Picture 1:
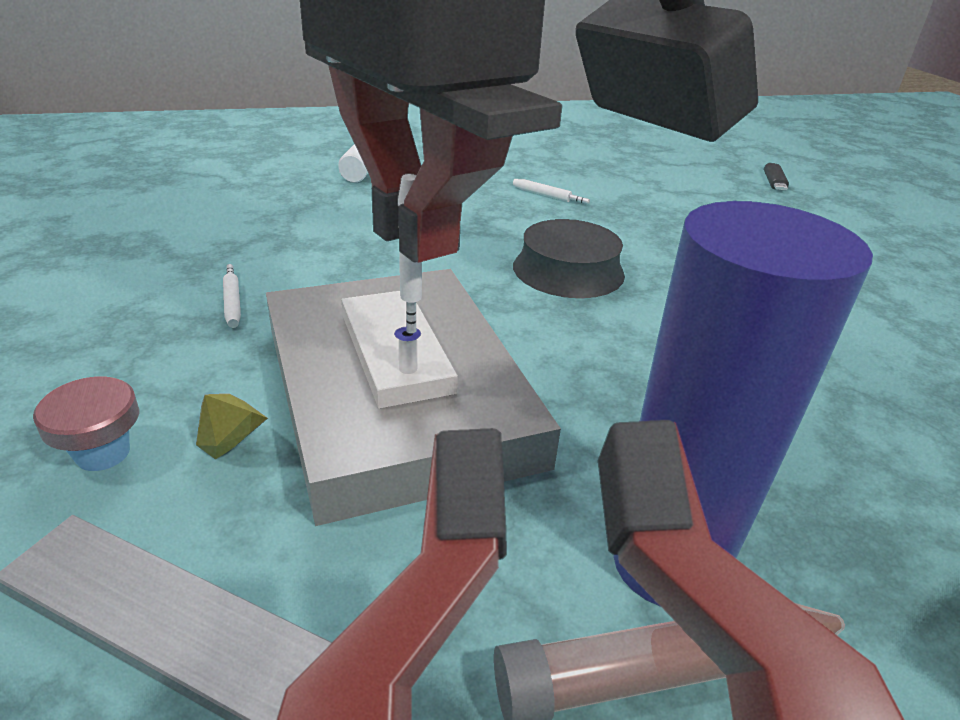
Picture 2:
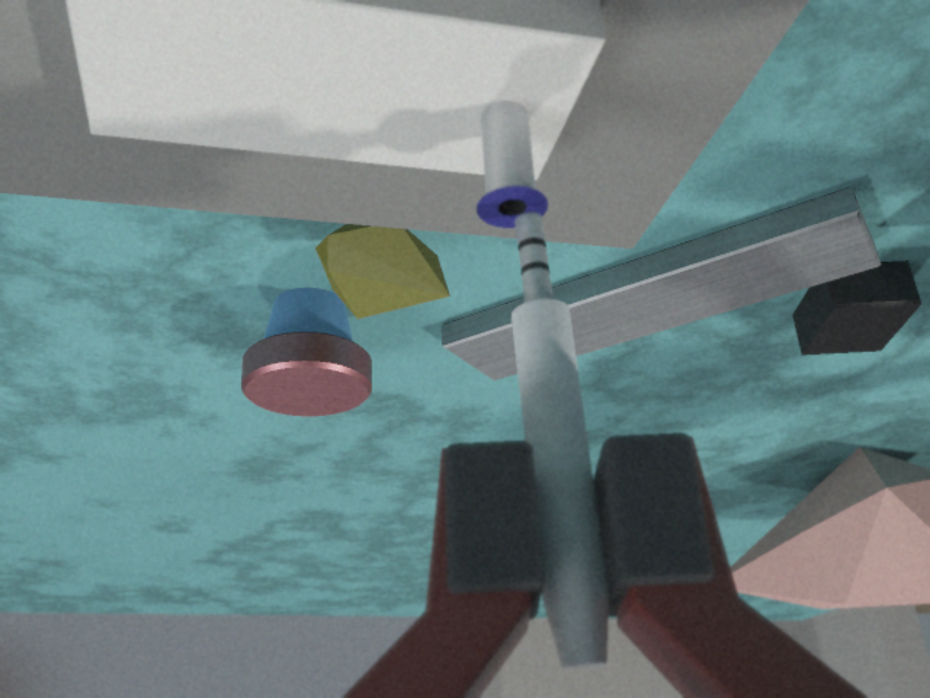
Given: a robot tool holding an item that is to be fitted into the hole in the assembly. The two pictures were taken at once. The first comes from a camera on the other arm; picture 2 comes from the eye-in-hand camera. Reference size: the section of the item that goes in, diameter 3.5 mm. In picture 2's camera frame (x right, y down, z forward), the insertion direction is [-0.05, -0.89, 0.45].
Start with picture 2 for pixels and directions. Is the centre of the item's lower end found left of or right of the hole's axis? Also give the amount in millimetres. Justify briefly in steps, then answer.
Tip at (528, 216), hole at (512, 207)
Gap along the axis ≈ 1.9 mm
Pushed straight in, it lands at (527, 204)
Its miss has a component of 15.3 px right
Scale that way ≈ 7.74 px/mm
Offset = 15.3 / 7.74 = 2.0 mm
Answer: right, 2.0 mm

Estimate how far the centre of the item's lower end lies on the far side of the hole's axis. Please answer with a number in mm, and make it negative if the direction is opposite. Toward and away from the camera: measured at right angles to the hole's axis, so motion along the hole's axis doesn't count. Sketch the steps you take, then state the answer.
Picture 2: tip at (528, 216), hole at (512, 207)
Picture 1: tip at (411, 331), hole at (407, 333)
Let g be the gap along the axis, d the offset away from picture 2's camera, and s the offset to the right in picture 2
s ≈ 2.0 mm
In picture 2 it looks 1.4 mm out along the axis: 0.82 g + 0.57 d - 0.01 s = 1.4
In picture 1 it looks 0.7 mm out along the axis: 0.83 g - 0.31 d - 0.46 s = 0.7
Solving: g = 1.9 mm, d = -0.2 mm
Answer: -0.2

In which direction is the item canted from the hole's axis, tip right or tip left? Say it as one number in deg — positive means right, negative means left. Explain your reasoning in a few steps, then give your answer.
Tip at (528, 216)
50 mm back along its center line: (578, 615)
If it were straight, that would be at (566, 614)
The difference has a component of 11.4 px right
At about 9.58 px/mm, that's 11.4 / 9.58 = 1.2 mm
Its rear end leans asin(1.2 / 50) = 1° that way, so its tip points left
Answer: -1

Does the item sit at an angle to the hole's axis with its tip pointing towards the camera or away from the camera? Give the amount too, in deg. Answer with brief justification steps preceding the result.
If it were straight, the item would be seen about 56° from end-on
It's seen about 57° from end-on
Its rear end leans 57 - 56 = 1° away from the camera, so its tip points towards the camera
Answer: towards, 1°
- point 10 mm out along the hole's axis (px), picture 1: (407, 308)
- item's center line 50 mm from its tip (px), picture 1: (410, 193)
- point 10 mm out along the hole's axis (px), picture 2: (517, 273)
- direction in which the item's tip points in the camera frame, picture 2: [-0.07, -0.90, 0.43]
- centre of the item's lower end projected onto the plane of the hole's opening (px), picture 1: (411, 336)

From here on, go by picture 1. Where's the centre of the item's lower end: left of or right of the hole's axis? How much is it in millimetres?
right, 1.3 mm
